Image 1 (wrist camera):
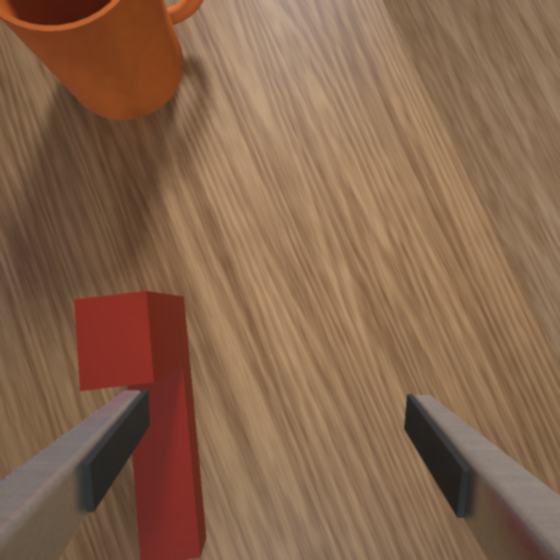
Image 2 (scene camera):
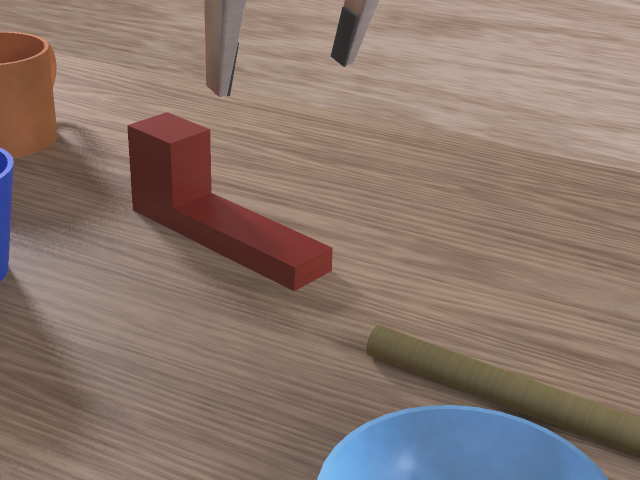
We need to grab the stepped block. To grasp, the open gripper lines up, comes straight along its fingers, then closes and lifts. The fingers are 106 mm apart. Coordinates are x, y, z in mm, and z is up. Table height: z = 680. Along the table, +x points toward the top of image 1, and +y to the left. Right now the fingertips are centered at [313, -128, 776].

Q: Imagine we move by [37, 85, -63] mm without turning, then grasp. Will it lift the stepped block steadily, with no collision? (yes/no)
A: yes

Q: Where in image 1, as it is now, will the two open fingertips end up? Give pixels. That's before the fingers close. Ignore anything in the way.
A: [54, 315] and [226, 318]
